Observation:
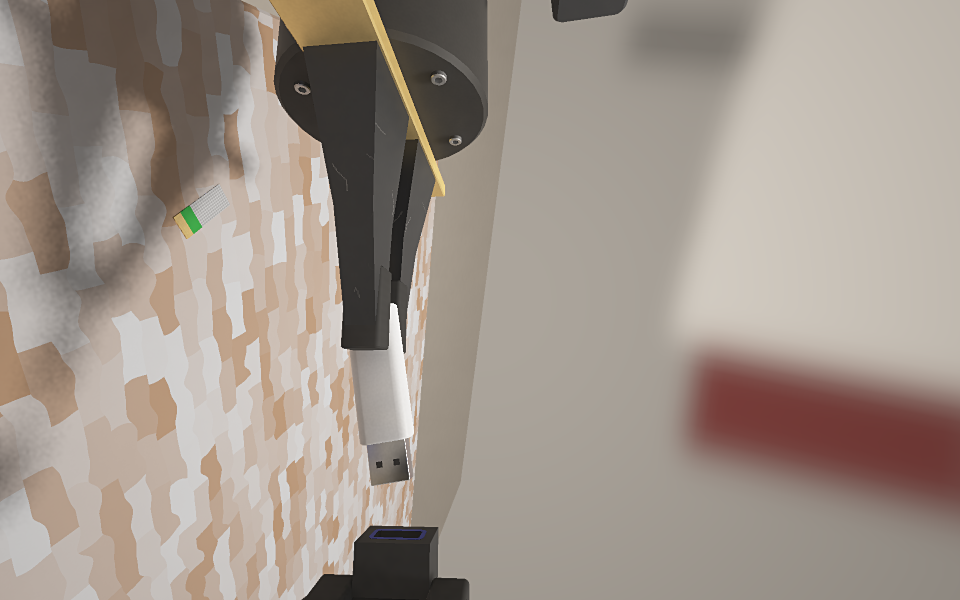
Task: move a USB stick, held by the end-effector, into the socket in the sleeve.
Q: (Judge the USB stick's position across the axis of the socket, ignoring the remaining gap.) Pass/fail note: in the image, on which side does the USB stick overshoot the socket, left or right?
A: Left
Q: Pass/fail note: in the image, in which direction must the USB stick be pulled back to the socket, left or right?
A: Right
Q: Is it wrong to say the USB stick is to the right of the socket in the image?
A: Yes
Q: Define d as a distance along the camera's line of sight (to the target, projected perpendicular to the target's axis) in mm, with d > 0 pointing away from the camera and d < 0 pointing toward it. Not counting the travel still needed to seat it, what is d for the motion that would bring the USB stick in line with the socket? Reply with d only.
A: -7.7
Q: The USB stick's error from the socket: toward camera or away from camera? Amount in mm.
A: Away from camera, 7.7 mm.
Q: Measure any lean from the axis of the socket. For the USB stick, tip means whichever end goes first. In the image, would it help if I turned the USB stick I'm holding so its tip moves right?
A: No
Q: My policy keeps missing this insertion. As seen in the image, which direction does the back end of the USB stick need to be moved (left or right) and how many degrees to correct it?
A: Right, 9 degrees
